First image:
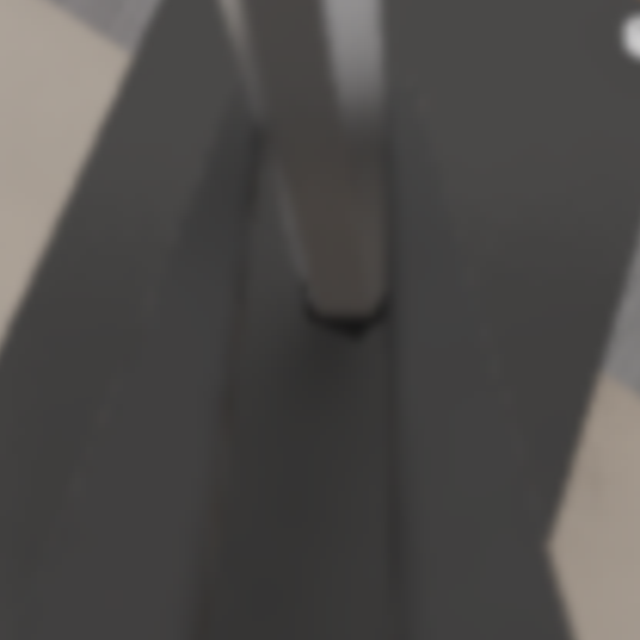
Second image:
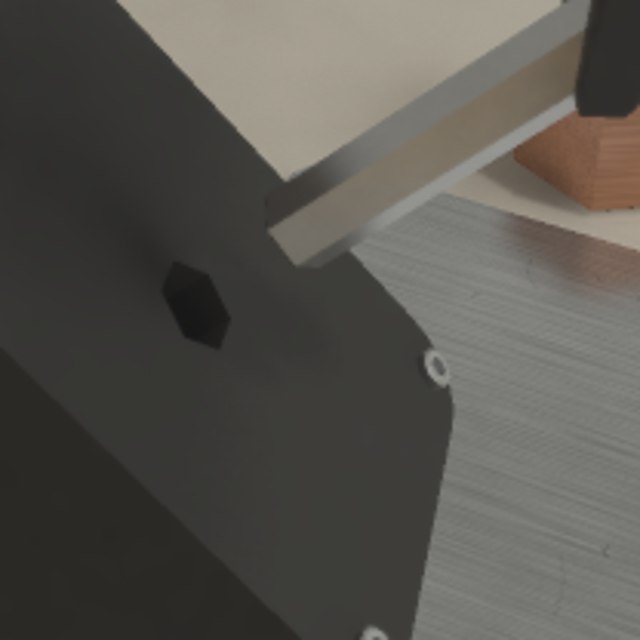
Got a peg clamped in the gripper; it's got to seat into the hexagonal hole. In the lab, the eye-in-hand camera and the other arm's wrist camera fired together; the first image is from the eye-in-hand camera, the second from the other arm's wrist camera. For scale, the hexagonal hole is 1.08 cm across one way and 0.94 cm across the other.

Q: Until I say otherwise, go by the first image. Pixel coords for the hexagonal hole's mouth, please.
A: [349, 283]
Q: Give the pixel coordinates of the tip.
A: [346, 268]
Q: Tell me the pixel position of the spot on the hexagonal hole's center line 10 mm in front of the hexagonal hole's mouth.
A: [351, 261]
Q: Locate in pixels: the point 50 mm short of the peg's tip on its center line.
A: [315, 91]
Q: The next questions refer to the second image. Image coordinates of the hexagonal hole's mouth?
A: [196, 305]
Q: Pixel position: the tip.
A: [289, 233]
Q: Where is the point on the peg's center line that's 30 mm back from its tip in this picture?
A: [523, 86]
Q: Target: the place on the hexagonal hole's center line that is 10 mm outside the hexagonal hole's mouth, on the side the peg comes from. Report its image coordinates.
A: [265, 264]
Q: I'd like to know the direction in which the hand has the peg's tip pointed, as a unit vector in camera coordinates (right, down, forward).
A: [-0.75, 0.51, 0.42]
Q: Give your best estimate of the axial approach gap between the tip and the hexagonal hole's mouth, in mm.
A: 14.8 mm
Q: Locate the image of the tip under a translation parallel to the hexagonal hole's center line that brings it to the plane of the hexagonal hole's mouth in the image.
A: [186, 294]
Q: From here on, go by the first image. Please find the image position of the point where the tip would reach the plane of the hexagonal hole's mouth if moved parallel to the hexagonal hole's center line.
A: [344, 300]
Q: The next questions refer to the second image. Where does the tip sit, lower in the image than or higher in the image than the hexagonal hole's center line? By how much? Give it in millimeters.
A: Higher, 1.5 mm
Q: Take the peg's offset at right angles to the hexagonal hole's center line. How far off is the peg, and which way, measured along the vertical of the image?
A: 1.5 mm toward the top
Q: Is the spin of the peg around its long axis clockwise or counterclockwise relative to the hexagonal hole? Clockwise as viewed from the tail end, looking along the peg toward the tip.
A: Counterclockwise
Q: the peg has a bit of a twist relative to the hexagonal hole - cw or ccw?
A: ccw
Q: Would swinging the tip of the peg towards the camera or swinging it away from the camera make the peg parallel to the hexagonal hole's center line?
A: Away
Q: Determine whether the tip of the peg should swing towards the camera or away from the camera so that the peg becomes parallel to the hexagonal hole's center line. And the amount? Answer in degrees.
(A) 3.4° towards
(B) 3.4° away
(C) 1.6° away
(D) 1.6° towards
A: B
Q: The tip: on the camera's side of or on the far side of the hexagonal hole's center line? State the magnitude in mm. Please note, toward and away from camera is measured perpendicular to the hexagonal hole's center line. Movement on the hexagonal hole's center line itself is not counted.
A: Camera's side, 0.7 mm
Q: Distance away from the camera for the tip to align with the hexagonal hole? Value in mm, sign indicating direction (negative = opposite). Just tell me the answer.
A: 0.7
